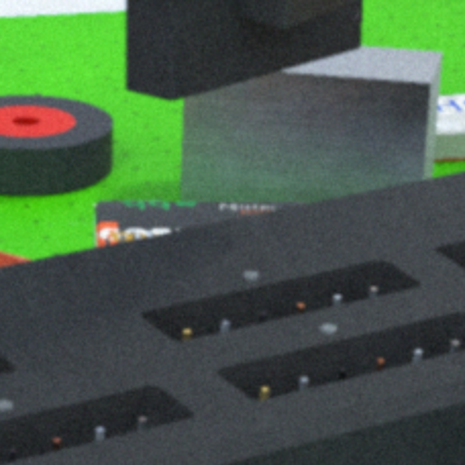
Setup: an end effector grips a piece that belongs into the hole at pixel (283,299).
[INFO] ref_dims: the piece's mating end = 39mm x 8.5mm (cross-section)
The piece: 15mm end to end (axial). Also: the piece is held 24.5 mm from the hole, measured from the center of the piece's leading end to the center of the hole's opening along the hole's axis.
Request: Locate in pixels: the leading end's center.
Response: (246, 68)

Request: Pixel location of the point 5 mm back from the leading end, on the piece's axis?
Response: (247, 30)

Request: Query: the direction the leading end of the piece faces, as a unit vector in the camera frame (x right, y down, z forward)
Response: [0.00, 0.90, 0.44]

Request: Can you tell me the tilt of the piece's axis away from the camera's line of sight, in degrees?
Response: 76

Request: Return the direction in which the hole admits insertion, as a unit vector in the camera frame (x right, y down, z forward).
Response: [-0.06, 0.84, 0.54]

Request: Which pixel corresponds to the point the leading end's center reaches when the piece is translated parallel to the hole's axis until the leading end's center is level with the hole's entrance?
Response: (230, 240)

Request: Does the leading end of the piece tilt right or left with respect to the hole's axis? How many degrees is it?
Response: 4° right

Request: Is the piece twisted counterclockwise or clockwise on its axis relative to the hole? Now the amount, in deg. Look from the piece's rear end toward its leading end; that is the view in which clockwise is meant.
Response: 15° counterclockwise

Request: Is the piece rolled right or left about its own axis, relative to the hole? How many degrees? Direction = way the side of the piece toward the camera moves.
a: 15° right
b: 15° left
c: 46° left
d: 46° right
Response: a

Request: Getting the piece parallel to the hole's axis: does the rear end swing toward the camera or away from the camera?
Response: Toward

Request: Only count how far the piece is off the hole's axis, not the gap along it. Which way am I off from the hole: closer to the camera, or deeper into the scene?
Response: Deeper into the scene.

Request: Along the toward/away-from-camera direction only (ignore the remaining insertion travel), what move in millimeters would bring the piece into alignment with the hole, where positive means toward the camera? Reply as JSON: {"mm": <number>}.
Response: {"mm": 17.1}
